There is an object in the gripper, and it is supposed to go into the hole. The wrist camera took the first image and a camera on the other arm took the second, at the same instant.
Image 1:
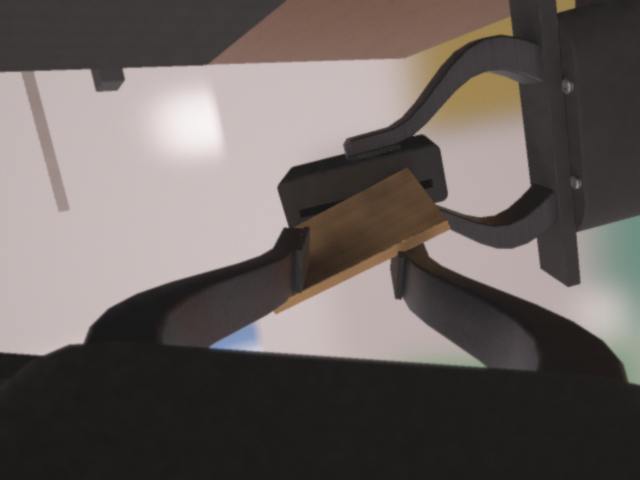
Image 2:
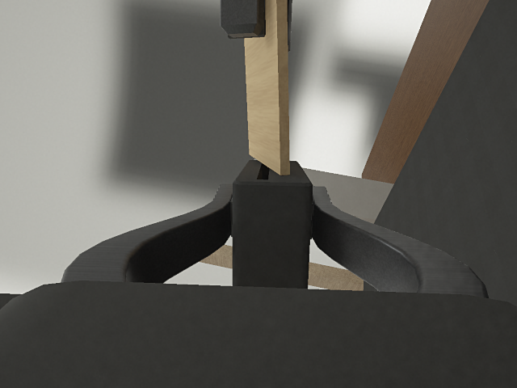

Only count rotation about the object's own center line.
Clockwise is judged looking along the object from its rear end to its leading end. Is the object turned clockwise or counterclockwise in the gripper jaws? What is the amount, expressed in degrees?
31° counterclockwise
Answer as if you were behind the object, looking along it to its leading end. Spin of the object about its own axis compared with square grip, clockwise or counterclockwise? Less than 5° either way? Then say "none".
Counterclockwise
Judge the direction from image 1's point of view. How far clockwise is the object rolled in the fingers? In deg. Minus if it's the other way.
-31
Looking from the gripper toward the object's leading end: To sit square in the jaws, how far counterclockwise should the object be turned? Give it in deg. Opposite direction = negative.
-31
